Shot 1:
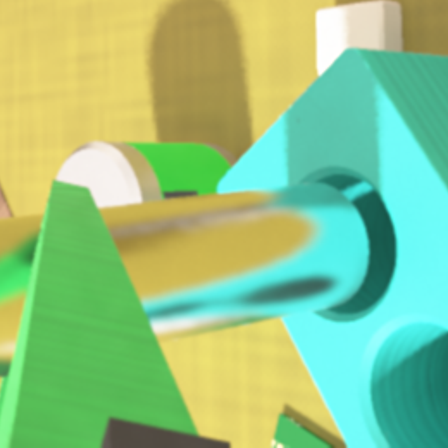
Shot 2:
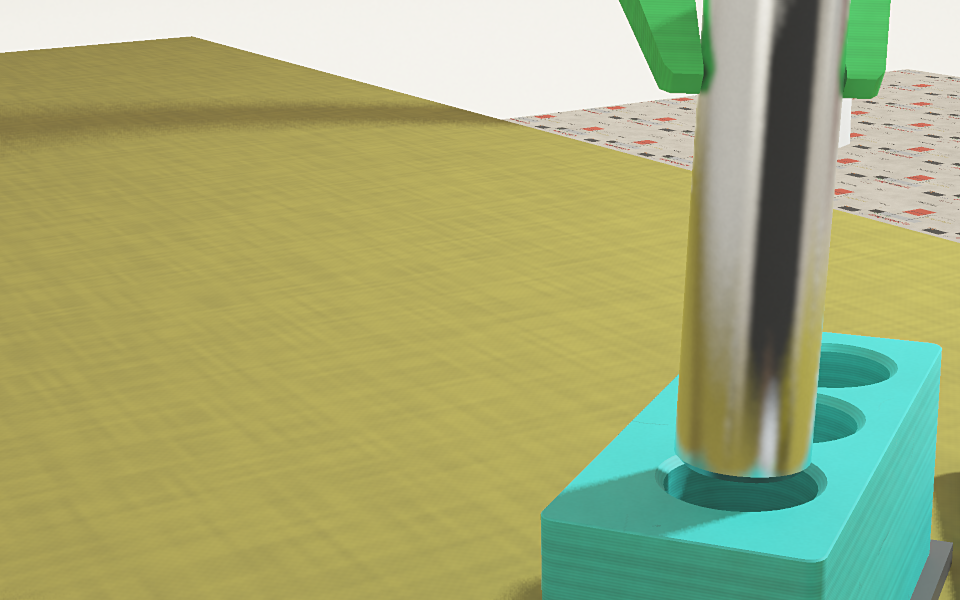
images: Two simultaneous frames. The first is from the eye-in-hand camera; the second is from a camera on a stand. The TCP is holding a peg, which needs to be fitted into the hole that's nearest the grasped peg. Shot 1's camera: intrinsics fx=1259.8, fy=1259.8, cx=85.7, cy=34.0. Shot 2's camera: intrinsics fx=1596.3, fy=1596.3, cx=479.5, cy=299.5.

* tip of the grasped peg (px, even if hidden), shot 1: (324, 243)
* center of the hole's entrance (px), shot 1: (335, 244)
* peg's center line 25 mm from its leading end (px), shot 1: (236, 257)
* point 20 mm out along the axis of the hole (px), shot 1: (266, 247)
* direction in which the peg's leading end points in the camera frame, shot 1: [0.77, 0.00, 0.63]
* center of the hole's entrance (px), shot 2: (740, 477)
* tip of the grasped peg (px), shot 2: (741, 462)
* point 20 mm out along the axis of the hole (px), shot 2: (742, 373)
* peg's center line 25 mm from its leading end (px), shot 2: (751, 330)
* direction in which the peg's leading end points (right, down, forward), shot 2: [-0.03, 0.97, 0.23]
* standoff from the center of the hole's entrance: 3 mm
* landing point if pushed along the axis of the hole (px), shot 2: (741, 478)
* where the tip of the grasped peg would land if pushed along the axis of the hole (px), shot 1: (334, 243)
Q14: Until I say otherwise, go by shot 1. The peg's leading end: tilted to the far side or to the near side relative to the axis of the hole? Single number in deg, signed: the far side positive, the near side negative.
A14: 0
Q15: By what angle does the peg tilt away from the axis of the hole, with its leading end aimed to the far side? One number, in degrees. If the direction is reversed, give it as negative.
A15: 0
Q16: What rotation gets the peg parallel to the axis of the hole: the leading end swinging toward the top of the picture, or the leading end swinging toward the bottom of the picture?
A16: down
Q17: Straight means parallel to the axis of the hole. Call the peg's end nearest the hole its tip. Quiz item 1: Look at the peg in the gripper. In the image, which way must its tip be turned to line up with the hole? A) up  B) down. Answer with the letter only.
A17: B
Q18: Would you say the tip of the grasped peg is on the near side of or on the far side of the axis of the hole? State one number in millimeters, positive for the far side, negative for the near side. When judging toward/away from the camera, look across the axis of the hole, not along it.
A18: 0
